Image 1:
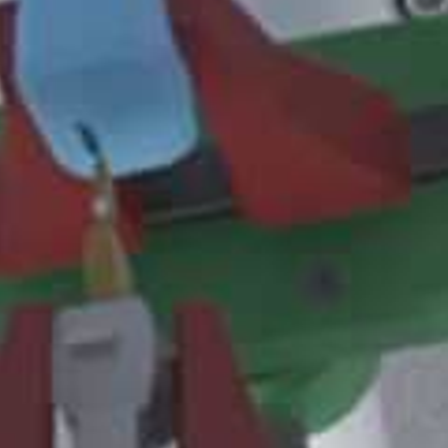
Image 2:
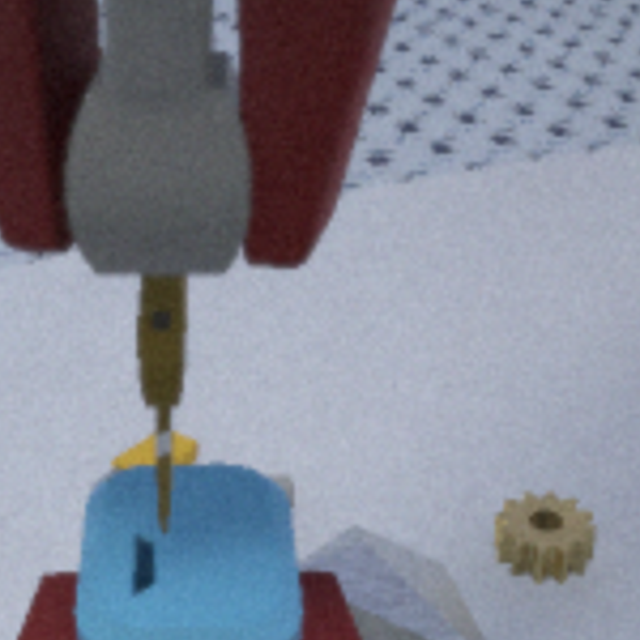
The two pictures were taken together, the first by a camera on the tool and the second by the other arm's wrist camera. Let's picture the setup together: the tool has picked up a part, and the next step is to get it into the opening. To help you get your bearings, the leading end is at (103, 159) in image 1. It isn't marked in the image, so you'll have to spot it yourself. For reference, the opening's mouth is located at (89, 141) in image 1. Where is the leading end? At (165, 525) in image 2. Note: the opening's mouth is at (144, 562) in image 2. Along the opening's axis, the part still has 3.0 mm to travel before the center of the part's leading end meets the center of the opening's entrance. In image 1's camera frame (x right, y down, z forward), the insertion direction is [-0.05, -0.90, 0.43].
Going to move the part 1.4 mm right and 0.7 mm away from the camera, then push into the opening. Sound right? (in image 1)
No. That move goes the wrong way. Swing the part's rear end 3 degrees away from the camera, pivoting on its leading end. Shift the part 1.4 mm left and 0.7 mm away from the camera. Then slide it straight in.
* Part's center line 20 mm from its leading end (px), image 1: (112, 326)
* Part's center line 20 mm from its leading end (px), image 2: (163, 249)
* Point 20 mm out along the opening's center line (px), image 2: (134, 304)
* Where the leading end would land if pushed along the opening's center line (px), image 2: (166, 559)
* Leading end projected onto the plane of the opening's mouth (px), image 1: (102, 136)
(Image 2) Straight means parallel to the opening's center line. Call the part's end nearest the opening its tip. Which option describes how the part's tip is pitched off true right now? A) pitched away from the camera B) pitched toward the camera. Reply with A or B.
B
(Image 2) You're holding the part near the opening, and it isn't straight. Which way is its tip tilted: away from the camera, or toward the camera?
toward
